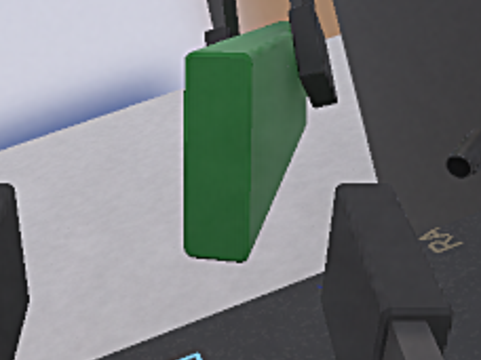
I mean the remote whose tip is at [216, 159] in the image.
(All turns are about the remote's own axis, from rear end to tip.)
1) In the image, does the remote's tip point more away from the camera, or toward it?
toward
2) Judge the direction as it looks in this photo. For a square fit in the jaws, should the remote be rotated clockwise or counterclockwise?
counterclockwise
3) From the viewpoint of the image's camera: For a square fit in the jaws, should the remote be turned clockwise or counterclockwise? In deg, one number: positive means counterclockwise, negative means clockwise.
15.1
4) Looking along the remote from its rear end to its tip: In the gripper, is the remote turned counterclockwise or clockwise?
counterclockwise
